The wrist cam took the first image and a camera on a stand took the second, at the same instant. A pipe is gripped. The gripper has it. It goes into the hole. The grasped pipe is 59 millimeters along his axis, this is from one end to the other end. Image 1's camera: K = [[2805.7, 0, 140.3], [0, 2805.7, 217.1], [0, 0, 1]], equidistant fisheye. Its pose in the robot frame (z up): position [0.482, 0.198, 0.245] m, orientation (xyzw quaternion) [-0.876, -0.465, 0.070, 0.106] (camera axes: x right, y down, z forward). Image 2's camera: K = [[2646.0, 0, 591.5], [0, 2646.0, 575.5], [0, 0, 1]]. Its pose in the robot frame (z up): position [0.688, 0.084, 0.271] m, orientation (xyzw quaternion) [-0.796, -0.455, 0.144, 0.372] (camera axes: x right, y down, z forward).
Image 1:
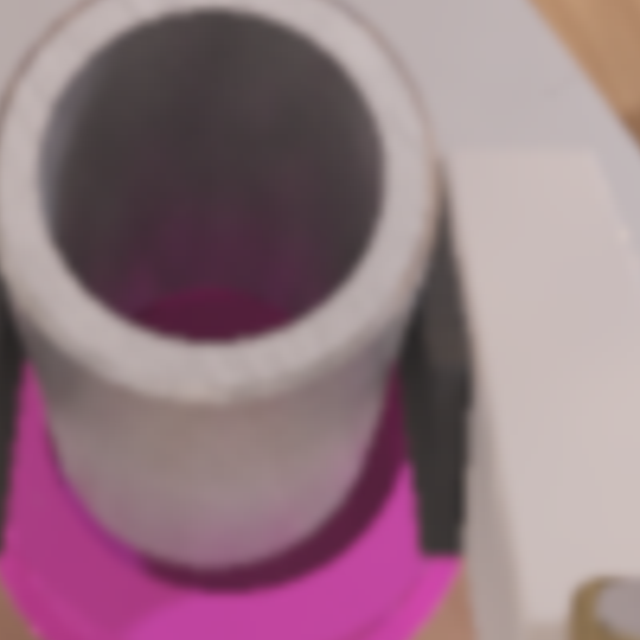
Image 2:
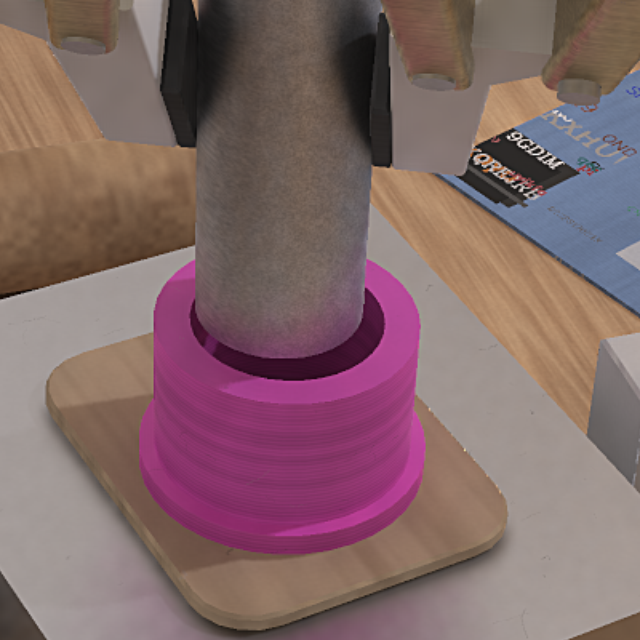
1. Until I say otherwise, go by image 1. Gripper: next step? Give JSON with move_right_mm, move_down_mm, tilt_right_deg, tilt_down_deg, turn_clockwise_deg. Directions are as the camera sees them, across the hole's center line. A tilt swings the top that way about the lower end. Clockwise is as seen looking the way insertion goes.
{"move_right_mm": 1.1, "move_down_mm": 0.0, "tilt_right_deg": 0, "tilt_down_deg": 0, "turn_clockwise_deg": 0}
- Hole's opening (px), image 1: (228, 412)
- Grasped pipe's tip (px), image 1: (211, 407)
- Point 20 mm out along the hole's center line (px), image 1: (230, 351)
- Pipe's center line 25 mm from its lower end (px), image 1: (211, 327)
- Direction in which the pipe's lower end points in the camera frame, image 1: [0.02, 0.25, 0.97]
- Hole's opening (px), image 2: (287, 318)
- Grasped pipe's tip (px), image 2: (279, 306)
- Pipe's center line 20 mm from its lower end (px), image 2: (283, 176)
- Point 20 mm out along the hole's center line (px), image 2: (292, 190)
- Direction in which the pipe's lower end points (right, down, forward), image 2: [-0.11, 0.72, 0.68]
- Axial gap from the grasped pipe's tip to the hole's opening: 2.0 mm
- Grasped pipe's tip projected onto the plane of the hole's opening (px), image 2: (278, 318)
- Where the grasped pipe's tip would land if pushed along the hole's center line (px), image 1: (211, 412)
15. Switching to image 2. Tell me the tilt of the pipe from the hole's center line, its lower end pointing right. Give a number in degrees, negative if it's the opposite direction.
0.0
